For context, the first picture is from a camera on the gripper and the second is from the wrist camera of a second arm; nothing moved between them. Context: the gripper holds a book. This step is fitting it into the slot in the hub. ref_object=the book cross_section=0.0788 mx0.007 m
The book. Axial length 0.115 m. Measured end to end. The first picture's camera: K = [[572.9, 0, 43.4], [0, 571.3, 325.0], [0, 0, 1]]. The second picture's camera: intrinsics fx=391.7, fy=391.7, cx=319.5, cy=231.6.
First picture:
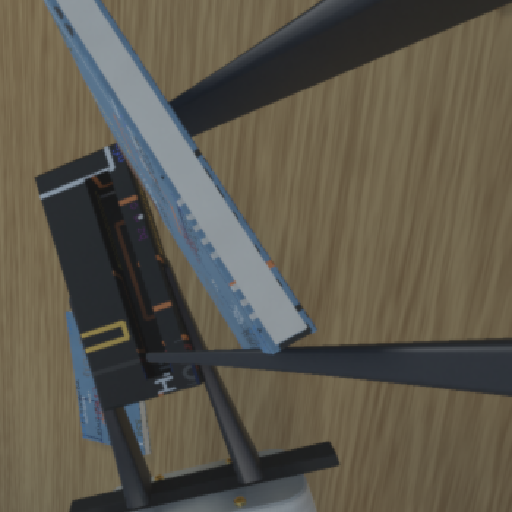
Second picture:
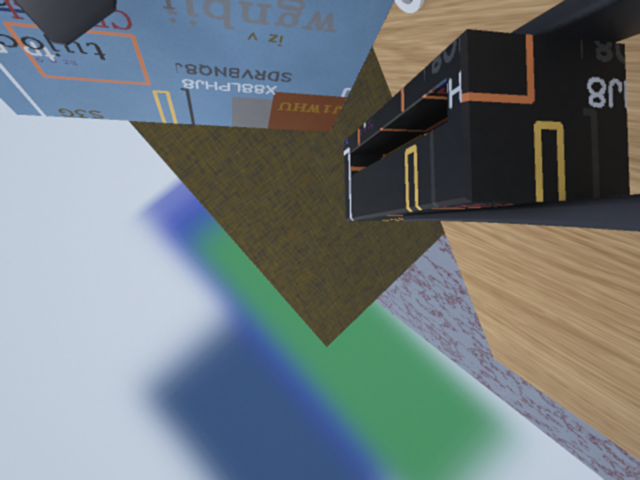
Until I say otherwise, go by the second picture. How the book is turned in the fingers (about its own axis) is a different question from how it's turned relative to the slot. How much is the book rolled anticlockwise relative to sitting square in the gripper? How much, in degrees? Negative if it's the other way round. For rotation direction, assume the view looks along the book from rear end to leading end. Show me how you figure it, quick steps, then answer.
Across its leading end, its midline runs from (357, 54) to (359, 73)
Square in the fingers, that would run from (359, 52) to (357, 75)
So it's rolled about 27° anticlockwise
Final answer: 27
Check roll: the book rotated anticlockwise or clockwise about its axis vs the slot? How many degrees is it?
13° anticlockwise
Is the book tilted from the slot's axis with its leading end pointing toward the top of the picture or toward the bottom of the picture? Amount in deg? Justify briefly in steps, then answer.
Leading end at (358, 63)
50 mm back along its center line: (199, 48)
If it were straight, that would be at (199, 52)
The difference has a component of 4.1 px toward the top of the picture
At about 3.65 px/mm, that's 4.1 / 3.65 = 1.1 mm
Its rear end leans asin(1.1 / 50) = 1° that way, so its leading end points toward the bottom of the picture
Final answer: 1° down
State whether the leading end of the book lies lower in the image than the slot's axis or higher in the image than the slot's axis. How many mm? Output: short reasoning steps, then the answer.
Leading end at (358, 63), slot at (383, 142)
Gap along the axis ≈ 8.2 mm
Pushed straight in, it lands at (382, 65)
Its miss has a component of 77.0 px toward the top of the picture
Scale that way ≈ 3.17 px/mm
Offset = 77.0 / 3.17 = 24.3 mm
Final answer: 24.3 mm higher
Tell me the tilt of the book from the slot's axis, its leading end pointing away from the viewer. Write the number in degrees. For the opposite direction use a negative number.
1
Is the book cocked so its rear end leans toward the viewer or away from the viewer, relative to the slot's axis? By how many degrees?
1° toward
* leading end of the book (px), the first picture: (192, 248)
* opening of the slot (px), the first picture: (127, 272)
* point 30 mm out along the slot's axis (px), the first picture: (110, 260)
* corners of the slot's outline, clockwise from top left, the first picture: (84, 178), (107, 169), (172, 372), (147, 379)
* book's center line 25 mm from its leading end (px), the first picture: (188, 235)
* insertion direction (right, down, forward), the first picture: [0.32, 0.05, 0.95]
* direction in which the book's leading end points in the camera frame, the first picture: [0.30, 0.04, 0.95]
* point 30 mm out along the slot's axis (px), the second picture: (293, 140)
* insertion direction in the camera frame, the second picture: [0.98, -0.02, 0.21]
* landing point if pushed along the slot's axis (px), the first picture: (194, 252)
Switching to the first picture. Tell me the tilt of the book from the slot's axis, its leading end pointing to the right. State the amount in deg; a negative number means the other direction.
-1
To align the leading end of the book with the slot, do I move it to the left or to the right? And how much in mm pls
24.6 mm left
